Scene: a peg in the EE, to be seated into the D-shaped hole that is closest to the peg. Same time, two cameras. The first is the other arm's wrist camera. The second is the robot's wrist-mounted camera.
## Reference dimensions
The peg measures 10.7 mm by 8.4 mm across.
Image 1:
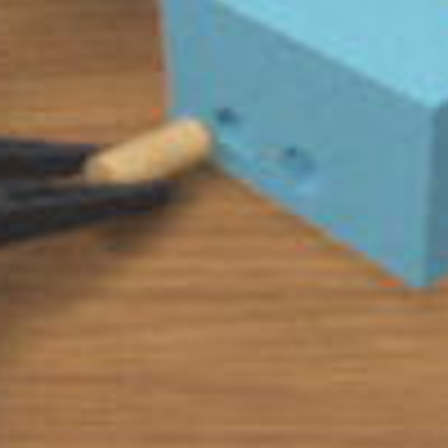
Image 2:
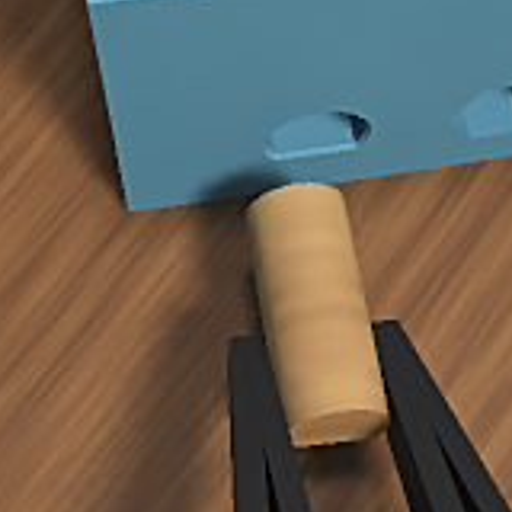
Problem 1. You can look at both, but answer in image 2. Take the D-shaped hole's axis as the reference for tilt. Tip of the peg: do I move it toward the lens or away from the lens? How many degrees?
Toward the lens, 6°

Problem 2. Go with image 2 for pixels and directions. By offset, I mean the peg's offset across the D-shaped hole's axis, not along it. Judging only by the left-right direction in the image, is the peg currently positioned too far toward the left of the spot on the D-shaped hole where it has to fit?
Yes

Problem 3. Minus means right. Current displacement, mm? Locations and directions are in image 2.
4 mm

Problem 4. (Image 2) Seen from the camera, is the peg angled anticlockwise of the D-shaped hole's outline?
No

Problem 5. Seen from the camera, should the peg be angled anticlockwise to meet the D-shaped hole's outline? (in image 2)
Yes
